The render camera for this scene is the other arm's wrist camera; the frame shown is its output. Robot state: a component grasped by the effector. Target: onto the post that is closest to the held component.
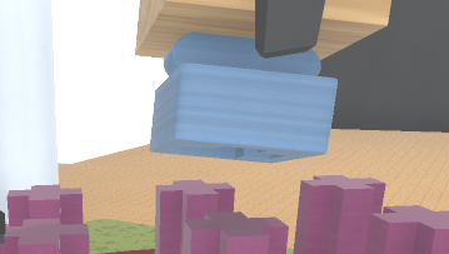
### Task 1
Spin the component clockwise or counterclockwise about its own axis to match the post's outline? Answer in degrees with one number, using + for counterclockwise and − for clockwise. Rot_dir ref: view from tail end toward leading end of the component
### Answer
-1

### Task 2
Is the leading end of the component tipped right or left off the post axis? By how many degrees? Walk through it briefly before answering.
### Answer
Leading end at [229, 152]
30 mm back along its center line: [245, 17]
If it were straight, that would be at [238, 11]
The difference has a component of 8.0 px right
At about 4.66 px/mm, that's 8.0 / 4.66 = 1.7 mm
Its tail end leans asin(1.7 / 30) = 3° that way, so its leading end points left
Final answer: left, 3°

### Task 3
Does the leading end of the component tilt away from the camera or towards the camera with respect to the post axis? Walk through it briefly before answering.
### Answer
If it were straight, the component would be seen about 82° from end-on
It's seen about 96° from end-on
Its tail end leans 96 - 82 = 14° away from the camera, so its leading end points towards the camera
Final answer: towards

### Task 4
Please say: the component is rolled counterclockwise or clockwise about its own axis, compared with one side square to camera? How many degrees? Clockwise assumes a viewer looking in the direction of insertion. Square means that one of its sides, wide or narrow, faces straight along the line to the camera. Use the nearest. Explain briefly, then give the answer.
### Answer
Across its leading end, its midline runs from [159, 146] to [298, 159]
Square to the camera, that would run from [158, 148] to [304, 157]
So it's rolled about 16° counterclockwise
Final answer: counterclockwise, 16°

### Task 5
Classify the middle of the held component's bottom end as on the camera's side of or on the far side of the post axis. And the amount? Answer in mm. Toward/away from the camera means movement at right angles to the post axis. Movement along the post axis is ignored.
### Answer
far side, 3.9 mm

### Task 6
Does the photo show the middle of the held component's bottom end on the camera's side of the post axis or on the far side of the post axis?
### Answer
far side

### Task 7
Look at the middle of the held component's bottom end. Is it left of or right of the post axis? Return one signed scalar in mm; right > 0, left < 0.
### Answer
-2.3

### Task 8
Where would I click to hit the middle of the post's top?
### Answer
[234, 223]

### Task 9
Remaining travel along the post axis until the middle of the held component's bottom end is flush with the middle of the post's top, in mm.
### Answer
16.0 mm

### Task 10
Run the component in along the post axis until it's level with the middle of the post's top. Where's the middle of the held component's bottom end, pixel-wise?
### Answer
[225, 219]
